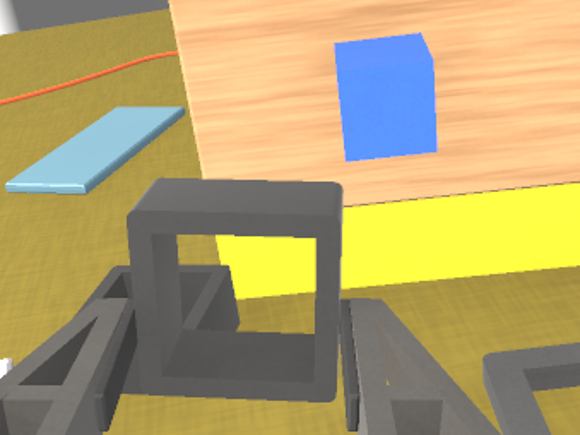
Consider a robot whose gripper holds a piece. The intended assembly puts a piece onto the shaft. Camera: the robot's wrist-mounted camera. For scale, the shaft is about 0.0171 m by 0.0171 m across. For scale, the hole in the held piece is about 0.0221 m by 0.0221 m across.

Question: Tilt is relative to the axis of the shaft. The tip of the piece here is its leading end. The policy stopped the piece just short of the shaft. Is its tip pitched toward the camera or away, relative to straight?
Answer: Its tip is pitched away from the camera.

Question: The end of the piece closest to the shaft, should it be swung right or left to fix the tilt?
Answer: It should be swung left.

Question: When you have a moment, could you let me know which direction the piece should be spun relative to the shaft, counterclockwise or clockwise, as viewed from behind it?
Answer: Counterclockwise

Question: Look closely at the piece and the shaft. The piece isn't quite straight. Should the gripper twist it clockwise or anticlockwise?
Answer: anticlockwise

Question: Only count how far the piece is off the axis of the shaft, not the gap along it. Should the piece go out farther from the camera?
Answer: No

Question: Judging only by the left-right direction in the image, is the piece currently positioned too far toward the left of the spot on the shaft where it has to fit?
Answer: Yes
